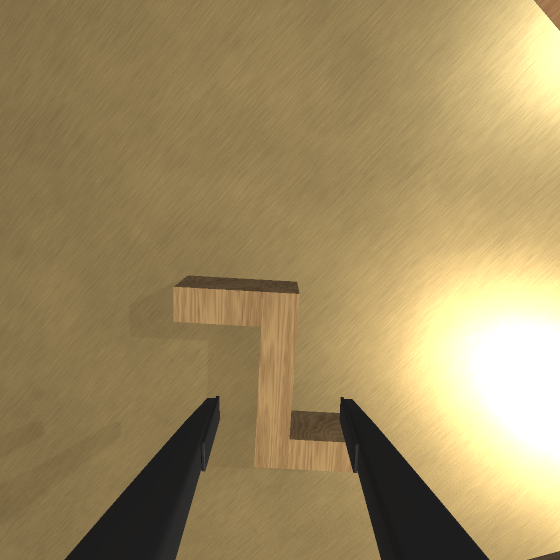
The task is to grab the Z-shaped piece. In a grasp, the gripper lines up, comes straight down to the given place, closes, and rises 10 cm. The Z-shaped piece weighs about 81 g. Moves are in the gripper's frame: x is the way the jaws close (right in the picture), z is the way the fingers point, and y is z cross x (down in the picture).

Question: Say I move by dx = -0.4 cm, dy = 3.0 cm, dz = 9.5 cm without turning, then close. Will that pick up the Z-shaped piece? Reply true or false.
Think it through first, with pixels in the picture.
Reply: Open fingertips: [237, 370] and [307, 371]
Their height above the table: 1.7 cm
Way in: clear.
The fingers overlap it by 1.6 cm from their tips.
Width at the pads: 1.9 cm
Once gripped, the pads press on it head-on.
Weight: about 81 g
Center of mass: [276, 372], 0.2 cm horizontally from the middle of where it's gripped
The pads can hold that.
Answer: true
